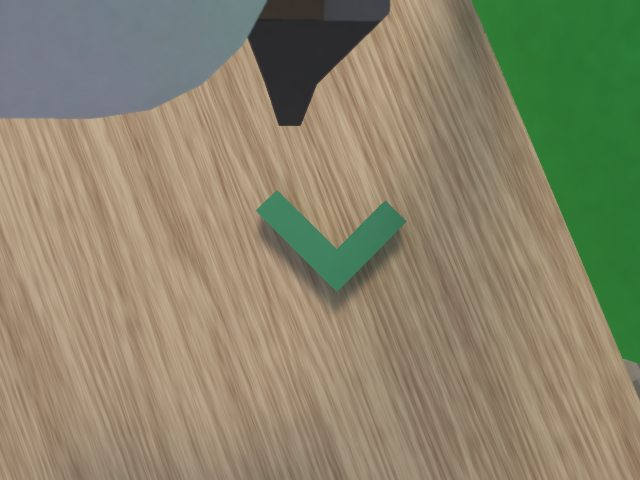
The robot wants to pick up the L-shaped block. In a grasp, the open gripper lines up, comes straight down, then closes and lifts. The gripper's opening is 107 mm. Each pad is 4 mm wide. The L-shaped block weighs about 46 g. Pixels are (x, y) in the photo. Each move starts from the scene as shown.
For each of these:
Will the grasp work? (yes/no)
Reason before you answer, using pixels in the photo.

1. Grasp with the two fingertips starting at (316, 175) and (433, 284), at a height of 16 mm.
Way in: clear.
The fingers overlap it by 6 mm from their tips.
Width at the pads: 19 mm
Once gripped, the pads press on it head-on.
Weight: about 46 g
Center of mass: (330, 239), 30 mm horizontally from the middle of where it's gripped
The pads can hold that.
Answer: yes

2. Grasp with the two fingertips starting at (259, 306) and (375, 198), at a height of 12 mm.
Way in: clear.
The fingers overlap it by 9 mm from their tips.
Width at the pads: 19 mm
Once gripped, the pads press on it head-on.
Weight: about 46 g
Center of mass: (330, 239), 11 mm horizontally from the middle of where it's gripped
The pads can hold that.
Answer: yes

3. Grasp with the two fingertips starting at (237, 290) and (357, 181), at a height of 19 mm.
Way in: clear.
The fingers overlap it by 3 mm from their tips.
Width at the pads: 19 mm
Once gripped, the pads press on it head-on.
Weight: about 46 g
Center of mass: (330, 239), 21 mm horizontally from the middle of where it's gripped
The pads can hold that.
Answer: yes

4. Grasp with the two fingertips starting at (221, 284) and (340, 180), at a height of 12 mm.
Way in: clear.
The fingers overlap it by 10 mm from their tips.
Width at the pads: 20 mm
Once gripped, the pads press on it about 10° from head-on.
Weight: about 46 g
Center of mass: (330, 239), 29 mm horizontally from the middle of where it's gripped
The pads can hold that.
Answer: yes

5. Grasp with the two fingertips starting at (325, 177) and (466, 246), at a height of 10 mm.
Way in: clear.
The fingers overlap it by 11 mm from their tips.
They meet a corner or a slope.
That's too steep for friction to hold.
Answer: no

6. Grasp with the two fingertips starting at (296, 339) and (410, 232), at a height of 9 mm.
Way in: clear.
Between the pads: nothing. They close 3 mm to the side of it.
Answer: no

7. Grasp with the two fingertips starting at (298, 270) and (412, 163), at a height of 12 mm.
Way in: clear.
The fingers overlap it by 9 mm from their tips.
Width at the pads: 19 mm
Once gripped, the pads press on it head-on.
Weight: about 46 g
Center of mass: (330, 239), 12 mm horizontally from the middle of where it's gripped
The pads can hold that.
Answer: yes

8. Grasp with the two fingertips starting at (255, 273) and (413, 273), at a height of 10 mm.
Way in: clear.
The fingers overlap it by 11 mm from their tips.
They meet a corner or a slope.
That's too steep for friction to hold.
Answer: no
